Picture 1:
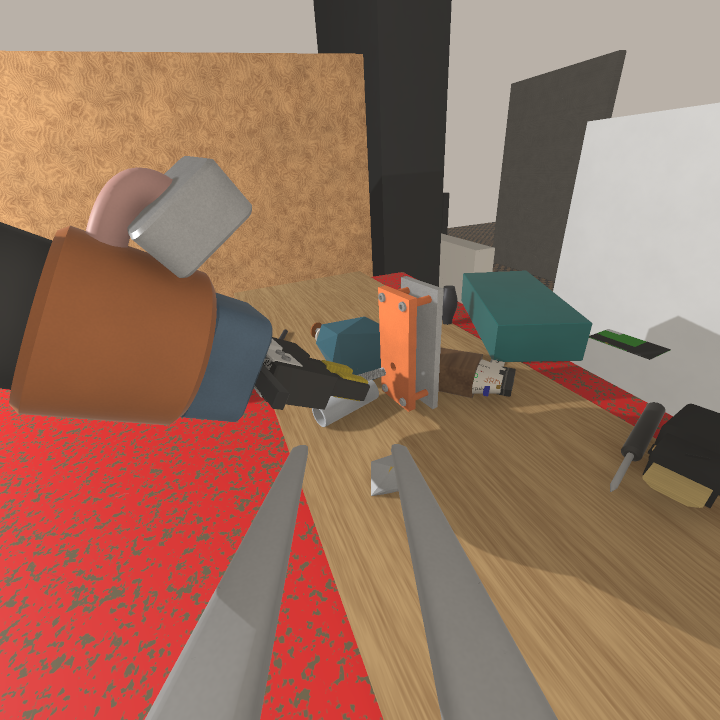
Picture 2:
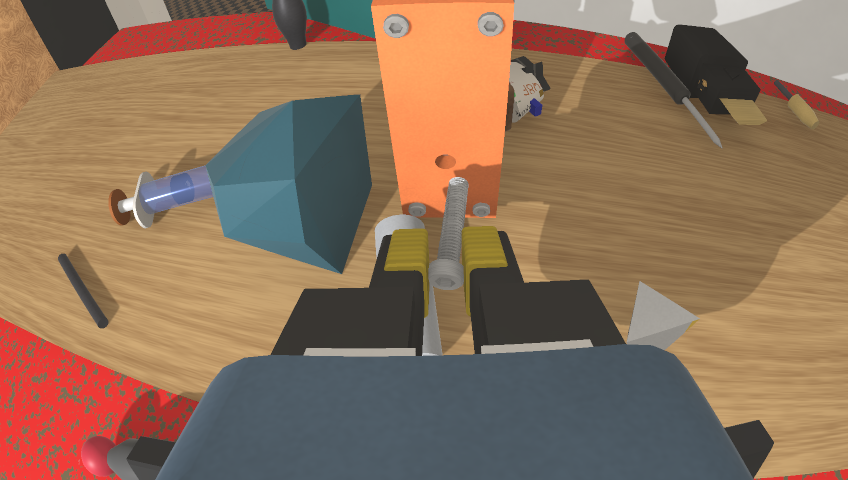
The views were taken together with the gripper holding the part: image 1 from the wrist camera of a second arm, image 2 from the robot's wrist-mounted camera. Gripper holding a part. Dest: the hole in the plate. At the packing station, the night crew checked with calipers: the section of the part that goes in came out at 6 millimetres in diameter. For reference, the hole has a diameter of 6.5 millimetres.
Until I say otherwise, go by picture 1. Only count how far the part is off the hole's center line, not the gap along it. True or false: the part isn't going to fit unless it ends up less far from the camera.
False

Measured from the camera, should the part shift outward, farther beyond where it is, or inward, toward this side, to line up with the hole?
Outward

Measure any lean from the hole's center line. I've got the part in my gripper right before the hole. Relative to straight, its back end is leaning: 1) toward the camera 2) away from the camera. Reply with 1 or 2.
2

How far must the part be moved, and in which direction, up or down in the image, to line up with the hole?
0.9 mm up

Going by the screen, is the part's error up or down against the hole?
The error is down on the screen.

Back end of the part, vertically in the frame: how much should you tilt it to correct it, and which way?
3°, down
